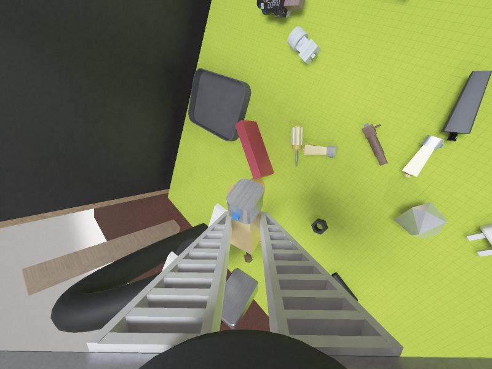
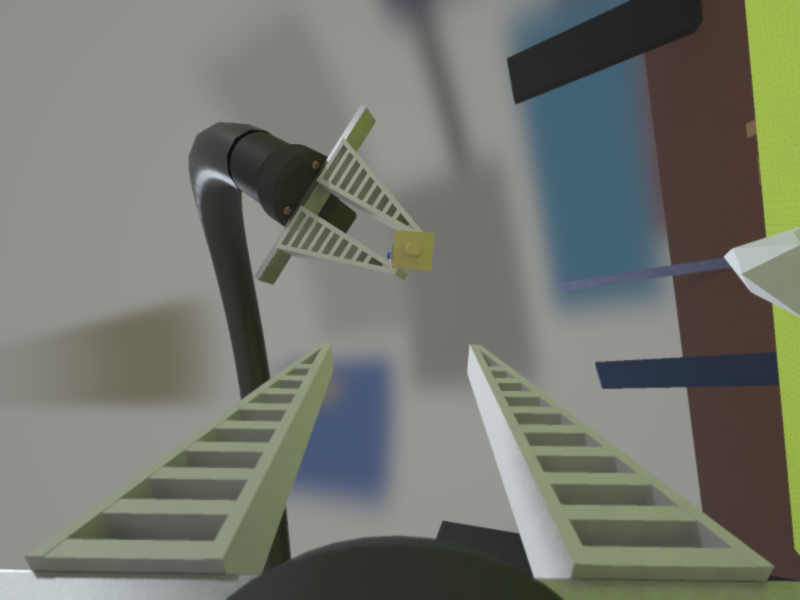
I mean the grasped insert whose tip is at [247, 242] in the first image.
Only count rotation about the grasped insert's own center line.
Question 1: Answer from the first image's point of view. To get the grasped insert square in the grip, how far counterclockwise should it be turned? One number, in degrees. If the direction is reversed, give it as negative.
29

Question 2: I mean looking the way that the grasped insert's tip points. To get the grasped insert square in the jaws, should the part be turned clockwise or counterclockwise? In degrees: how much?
29° counterclockwise
